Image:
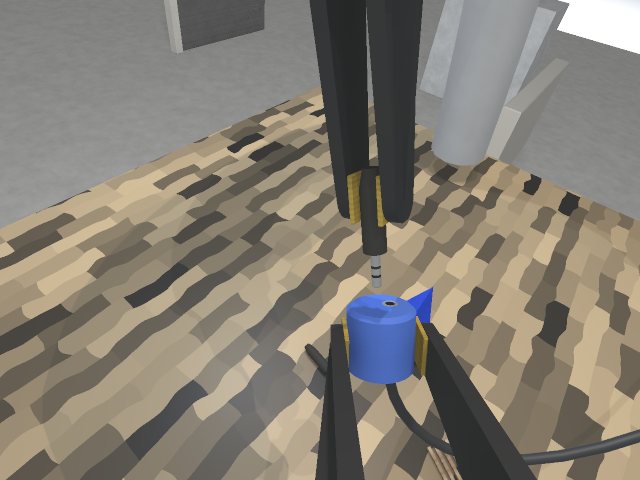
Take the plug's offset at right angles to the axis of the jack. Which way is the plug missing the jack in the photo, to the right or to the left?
It's missing it to the left.
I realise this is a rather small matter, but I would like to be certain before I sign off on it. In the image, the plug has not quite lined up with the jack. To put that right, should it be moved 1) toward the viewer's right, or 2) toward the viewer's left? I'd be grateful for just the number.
1
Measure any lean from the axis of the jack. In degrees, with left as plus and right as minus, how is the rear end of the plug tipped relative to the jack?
+4°
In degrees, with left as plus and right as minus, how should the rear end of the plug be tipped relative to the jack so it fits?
-4°
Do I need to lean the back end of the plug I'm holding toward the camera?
No.
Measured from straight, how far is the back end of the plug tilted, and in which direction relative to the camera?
7°, toward the camera
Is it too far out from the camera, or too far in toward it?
Too far in toward the camera, 11.4 mm.
